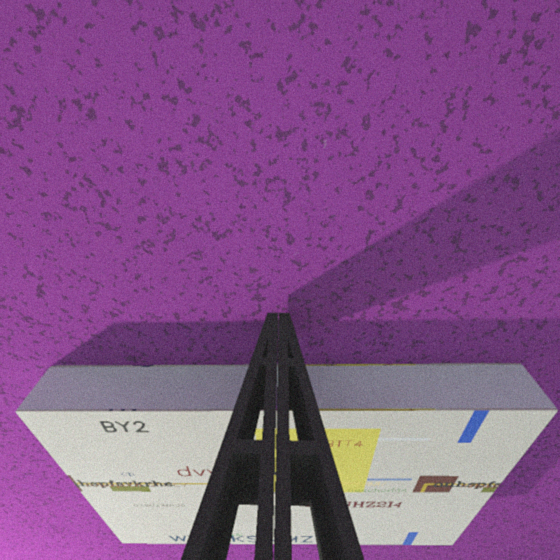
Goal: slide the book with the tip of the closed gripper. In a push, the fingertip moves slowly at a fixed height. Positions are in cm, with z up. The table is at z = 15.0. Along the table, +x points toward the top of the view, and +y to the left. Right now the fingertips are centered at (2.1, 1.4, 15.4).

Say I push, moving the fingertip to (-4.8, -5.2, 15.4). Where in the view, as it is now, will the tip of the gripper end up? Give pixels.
(411, 433)

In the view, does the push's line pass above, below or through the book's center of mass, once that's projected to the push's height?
Above it

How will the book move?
It slides, and turns clockwise by about 25° (seen from above).
